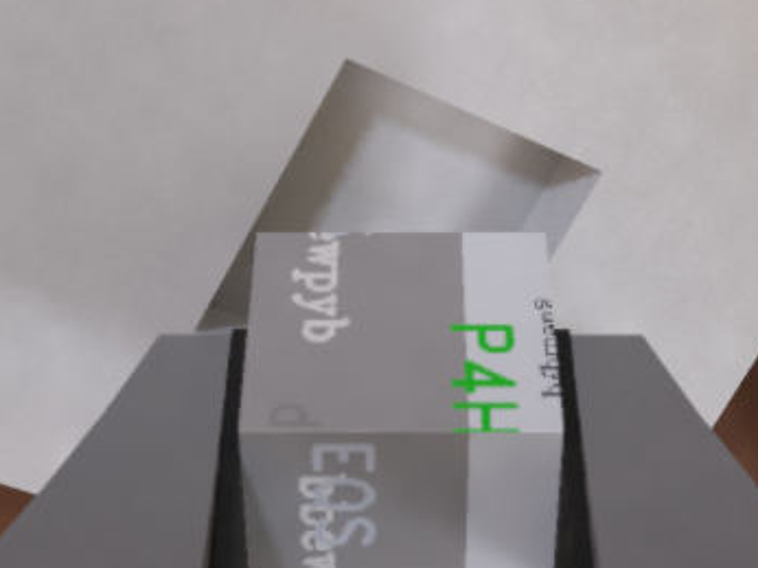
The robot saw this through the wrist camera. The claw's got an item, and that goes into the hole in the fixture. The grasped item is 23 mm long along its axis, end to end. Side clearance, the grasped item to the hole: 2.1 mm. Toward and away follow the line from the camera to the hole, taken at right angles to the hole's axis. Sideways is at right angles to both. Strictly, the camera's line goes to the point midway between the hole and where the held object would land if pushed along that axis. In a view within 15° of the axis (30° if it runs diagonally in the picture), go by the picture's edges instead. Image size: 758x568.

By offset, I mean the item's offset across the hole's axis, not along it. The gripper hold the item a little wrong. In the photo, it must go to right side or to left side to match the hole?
Right side

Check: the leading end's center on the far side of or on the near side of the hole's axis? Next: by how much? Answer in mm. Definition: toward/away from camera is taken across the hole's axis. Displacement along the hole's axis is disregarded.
Far side, 2 mm

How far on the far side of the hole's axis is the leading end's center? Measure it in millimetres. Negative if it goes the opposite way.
+2

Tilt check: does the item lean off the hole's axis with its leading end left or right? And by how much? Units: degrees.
Right, 21 deg

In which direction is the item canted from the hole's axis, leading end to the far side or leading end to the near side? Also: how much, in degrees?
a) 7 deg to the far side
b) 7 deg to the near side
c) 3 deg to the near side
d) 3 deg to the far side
c

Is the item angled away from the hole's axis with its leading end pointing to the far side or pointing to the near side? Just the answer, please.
Near side

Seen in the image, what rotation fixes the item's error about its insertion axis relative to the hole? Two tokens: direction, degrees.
clockwise 32

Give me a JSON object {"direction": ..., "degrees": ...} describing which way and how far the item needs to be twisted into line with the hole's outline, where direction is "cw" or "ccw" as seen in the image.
{"direction": "cw", "degrees": 32}

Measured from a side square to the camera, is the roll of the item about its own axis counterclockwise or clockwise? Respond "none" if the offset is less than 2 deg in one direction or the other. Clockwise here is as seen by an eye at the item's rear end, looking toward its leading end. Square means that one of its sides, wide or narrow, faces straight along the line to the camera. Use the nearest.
none

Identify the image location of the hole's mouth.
(402, 250)

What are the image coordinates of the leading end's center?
(400, 338)

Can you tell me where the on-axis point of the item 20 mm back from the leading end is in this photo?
(400, 514)

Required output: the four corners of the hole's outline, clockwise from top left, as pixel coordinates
(345, 58), (603, 171), (452, 423), (193, 331)

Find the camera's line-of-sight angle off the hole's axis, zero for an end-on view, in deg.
33 deg

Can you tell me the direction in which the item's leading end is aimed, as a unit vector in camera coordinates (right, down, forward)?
[0.00, -0.60, 0.80]

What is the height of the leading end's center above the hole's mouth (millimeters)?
8 mm

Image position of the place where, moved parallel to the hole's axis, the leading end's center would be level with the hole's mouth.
(374, 295)

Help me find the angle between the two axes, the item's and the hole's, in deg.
21 deg
